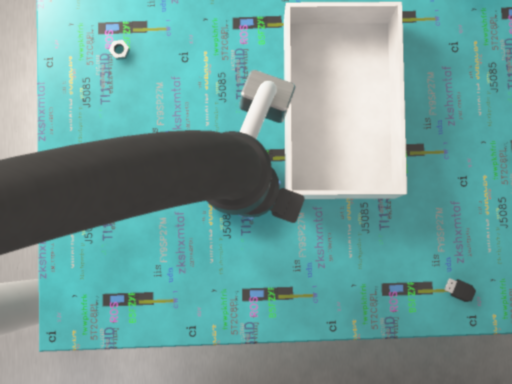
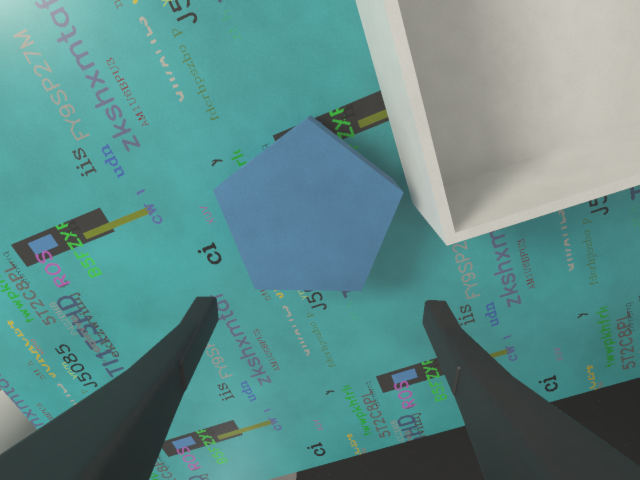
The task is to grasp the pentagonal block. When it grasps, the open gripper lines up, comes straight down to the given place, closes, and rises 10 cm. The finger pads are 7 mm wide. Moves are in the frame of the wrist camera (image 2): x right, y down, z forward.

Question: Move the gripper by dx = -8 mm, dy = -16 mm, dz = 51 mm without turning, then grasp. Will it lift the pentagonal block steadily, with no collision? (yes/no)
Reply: yes

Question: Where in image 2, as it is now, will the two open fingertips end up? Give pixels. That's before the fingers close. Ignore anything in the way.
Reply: (230, 257) and (378, 259)

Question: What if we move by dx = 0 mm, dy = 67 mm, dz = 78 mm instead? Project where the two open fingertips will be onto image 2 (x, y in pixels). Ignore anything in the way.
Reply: (255, 402) and (385, 405)

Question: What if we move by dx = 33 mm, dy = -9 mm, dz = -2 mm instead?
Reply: (311, 283) and (519, 286)
